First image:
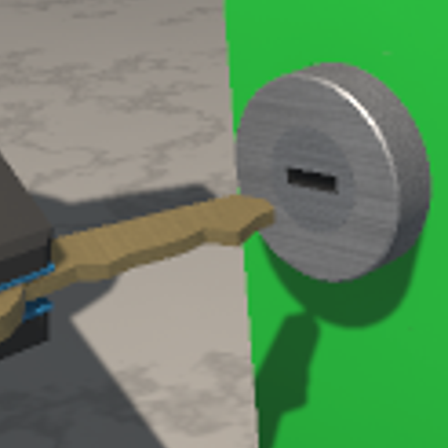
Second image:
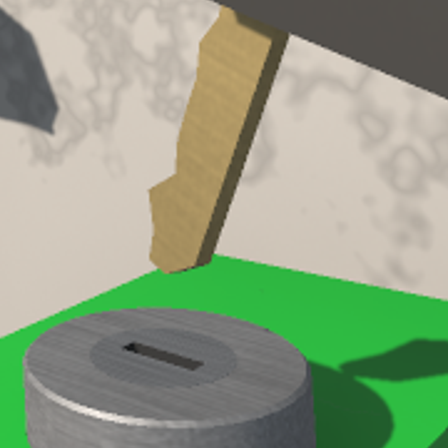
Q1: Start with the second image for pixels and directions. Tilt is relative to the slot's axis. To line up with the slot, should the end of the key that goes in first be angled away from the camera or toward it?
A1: toward
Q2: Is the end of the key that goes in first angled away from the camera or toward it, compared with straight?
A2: away
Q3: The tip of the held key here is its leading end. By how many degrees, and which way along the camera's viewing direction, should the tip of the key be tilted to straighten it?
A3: 12° toward the camera
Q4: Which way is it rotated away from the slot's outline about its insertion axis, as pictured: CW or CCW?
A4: CW
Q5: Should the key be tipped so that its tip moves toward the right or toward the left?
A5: Its tip should move toward the right.
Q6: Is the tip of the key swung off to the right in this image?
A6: No.
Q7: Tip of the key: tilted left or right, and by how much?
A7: Left by 19°
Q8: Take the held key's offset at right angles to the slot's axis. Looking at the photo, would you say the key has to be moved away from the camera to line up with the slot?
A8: No
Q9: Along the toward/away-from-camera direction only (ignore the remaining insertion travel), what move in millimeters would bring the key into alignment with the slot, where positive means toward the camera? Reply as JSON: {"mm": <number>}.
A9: {"mm": 1.5}
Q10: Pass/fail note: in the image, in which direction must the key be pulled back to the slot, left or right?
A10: Left
